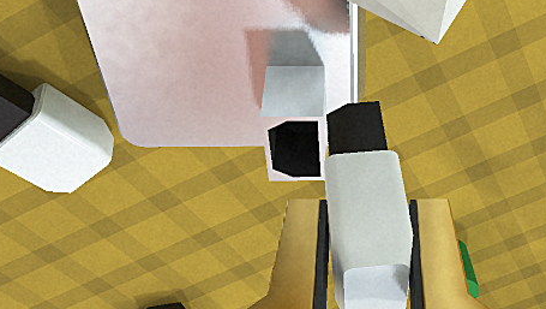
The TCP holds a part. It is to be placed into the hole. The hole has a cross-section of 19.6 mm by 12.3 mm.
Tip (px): (353, 132)
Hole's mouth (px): (294, 150)
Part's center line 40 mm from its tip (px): (373, 280)
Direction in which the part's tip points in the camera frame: [-0.11, -0.77, 0.63]
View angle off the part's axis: 46.0°
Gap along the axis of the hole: 9 mm
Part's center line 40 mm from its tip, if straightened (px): (354, 275)
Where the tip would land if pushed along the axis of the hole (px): (352, 108)

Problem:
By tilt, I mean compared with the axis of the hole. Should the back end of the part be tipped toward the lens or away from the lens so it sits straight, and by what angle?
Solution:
Toward the lens, 2.6°

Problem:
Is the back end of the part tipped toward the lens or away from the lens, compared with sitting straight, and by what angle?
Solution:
Away from the lens, 2.6°

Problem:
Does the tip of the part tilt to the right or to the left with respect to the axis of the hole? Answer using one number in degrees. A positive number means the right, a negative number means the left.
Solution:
-5.6

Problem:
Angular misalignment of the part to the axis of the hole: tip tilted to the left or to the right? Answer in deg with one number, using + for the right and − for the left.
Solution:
-5.6

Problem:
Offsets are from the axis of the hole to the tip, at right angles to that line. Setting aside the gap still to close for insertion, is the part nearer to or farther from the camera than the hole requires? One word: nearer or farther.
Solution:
nearer

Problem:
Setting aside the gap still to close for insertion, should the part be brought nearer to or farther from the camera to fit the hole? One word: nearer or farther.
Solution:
farther
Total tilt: 6.2°
